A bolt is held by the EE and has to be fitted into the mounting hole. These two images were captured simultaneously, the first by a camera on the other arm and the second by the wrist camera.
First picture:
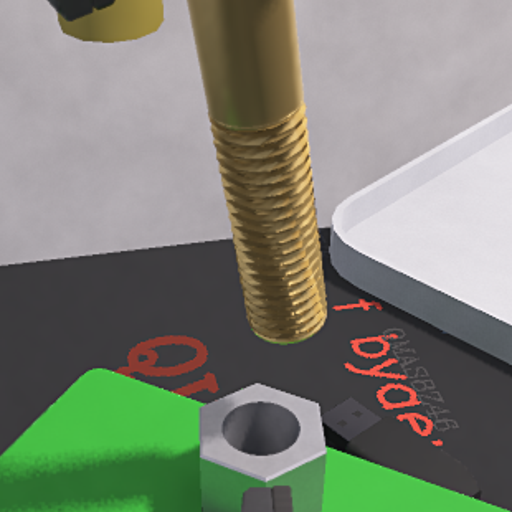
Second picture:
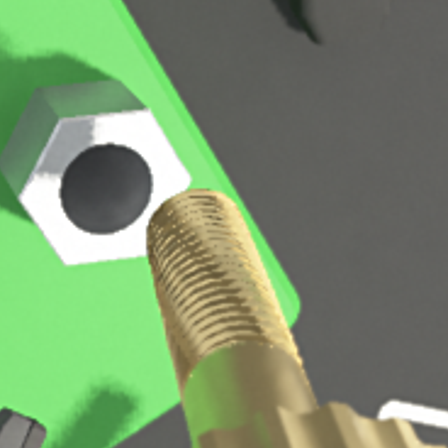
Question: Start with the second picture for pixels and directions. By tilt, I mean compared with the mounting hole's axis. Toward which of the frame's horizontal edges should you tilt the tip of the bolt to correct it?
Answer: Toward the bottom edge
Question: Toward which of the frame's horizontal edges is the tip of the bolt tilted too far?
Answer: Toward the top edge
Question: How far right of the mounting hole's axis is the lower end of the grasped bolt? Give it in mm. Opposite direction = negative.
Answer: +5.1
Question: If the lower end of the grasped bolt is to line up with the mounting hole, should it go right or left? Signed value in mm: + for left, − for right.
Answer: +5.1
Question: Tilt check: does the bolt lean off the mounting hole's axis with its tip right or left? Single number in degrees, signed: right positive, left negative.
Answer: +11
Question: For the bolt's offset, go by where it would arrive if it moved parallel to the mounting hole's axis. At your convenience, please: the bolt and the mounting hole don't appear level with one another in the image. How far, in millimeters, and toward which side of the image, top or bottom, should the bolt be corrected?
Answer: Toward the bottom, 1.2 mm
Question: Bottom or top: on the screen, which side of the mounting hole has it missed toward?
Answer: top
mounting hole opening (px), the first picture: [261, 427]
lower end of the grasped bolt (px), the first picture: [287, 317]
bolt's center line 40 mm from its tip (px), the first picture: [251, 74]
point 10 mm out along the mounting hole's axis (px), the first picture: [261, 380]
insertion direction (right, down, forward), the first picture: [0.00, 0.76, 0.65]
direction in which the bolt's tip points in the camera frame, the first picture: [0.14, 0.66, 0.74]
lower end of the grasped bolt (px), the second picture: [194, 233]
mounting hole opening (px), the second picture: [106, 189]
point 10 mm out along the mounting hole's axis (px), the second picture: [128, 218]
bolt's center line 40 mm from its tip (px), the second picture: [252, 416]
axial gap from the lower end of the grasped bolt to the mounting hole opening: 19.2 mm
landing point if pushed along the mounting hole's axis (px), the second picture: [145, 178]
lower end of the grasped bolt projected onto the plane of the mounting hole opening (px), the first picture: [284, 412]
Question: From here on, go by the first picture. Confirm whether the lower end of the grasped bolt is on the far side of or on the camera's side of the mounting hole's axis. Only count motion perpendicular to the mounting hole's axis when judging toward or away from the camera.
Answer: far side
